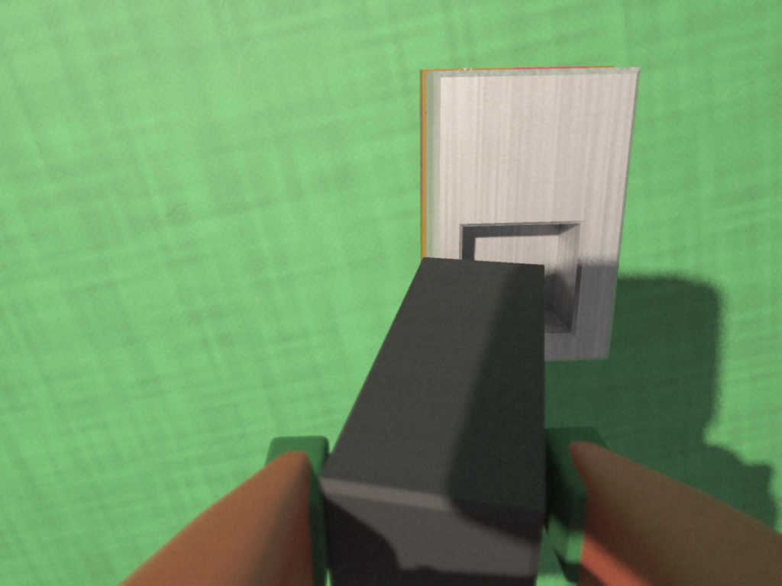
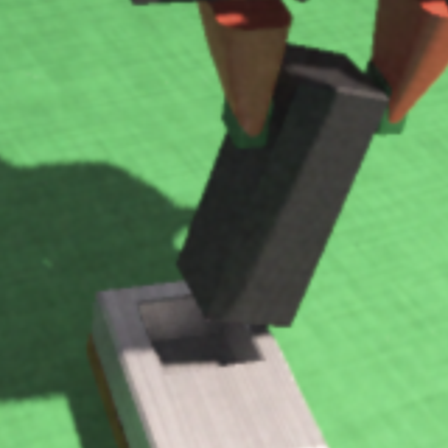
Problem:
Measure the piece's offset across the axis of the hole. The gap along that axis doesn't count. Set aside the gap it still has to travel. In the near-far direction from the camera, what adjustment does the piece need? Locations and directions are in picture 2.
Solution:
Move it nearer the camera.
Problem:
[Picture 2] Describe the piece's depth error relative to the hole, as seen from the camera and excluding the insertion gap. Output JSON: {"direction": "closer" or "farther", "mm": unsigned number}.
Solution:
{"direction": "farther", "mm": 9.7}
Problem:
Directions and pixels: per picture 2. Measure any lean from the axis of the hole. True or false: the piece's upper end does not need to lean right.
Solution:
true
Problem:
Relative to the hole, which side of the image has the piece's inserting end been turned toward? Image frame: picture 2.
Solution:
Left
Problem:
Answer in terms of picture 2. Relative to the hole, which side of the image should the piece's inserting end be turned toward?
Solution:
Right
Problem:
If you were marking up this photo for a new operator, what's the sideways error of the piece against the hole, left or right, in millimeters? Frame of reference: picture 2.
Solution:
Right, 8.4 mm
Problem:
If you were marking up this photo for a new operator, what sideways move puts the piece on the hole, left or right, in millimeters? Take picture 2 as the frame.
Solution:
Left, 8.4 mm
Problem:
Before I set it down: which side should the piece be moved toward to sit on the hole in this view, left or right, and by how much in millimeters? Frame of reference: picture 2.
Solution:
Left, 8.4 millimeters
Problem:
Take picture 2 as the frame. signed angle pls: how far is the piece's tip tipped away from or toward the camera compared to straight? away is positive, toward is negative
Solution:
-12.4°
